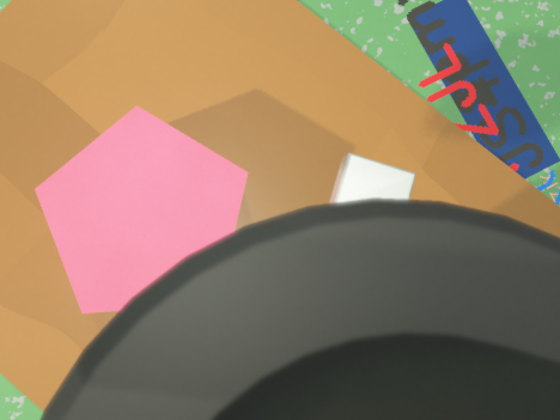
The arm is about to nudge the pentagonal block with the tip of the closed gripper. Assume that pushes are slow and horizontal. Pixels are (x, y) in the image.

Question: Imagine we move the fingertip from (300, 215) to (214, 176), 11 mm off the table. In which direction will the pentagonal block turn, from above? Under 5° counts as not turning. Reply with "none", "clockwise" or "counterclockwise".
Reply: counterclockwise
